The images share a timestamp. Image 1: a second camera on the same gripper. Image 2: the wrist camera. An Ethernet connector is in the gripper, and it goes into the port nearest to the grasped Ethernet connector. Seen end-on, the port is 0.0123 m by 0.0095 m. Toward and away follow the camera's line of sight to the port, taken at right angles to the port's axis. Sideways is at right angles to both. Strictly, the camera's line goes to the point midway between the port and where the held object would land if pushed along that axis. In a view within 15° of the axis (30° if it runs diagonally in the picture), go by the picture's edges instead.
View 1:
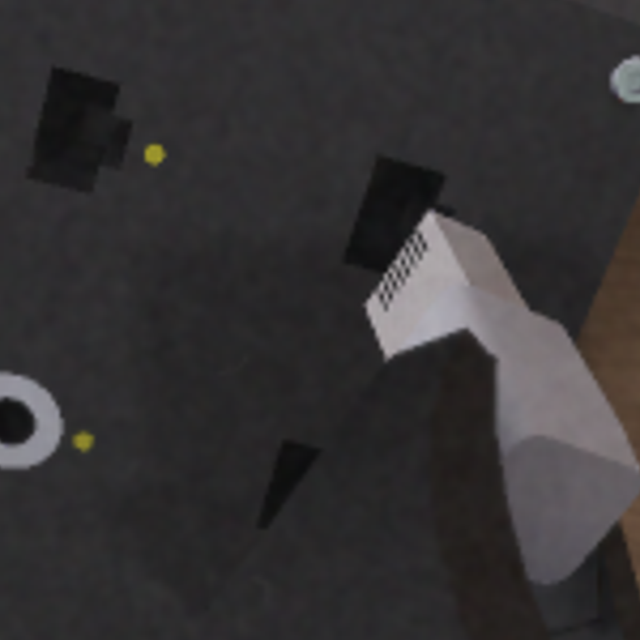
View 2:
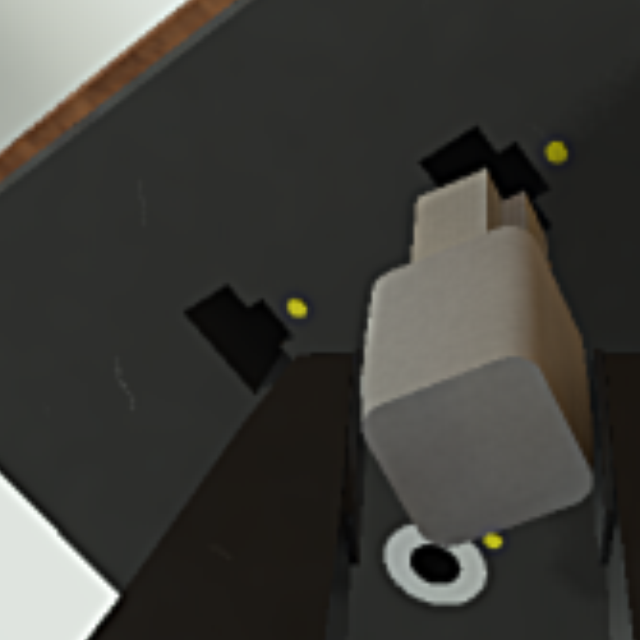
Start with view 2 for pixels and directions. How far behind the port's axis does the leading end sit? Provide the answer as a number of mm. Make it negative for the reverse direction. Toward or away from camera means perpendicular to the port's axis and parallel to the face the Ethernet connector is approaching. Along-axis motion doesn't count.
-2.1

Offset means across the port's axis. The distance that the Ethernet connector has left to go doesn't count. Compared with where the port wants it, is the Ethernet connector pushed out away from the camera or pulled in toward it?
Pulled in

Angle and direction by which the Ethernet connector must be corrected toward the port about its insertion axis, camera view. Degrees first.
13° counterclockwise

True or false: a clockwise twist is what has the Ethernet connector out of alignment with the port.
True

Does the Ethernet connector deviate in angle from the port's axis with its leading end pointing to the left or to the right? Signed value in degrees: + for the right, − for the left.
-11

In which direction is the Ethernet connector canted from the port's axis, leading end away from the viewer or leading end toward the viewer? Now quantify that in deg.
9° away

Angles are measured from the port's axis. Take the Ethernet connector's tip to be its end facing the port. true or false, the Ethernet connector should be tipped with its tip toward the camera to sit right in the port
true
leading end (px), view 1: (424, 269)
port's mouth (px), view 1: (393, 218)
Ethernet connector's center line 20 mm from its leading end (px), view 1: (486, 395)
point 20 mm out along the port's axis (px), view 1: (407, 300)
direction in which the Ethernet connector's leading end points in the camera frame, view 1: [-0.31, -0.62, 0.72]
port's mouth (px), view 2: (485, 194)
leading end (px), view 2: (478, 237)
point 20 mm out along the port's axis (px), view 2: (430, 298)
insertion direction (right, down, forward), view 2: [0.24, -0.54, 0.81]
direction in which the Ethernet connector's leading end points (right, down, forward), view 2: [0.00, -0.51, 0.86]
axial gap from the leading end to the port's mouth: 11.1 mm
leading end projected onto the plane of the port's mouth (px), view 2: (506, 183)
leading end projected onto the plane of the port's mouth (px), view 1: (415, 226)
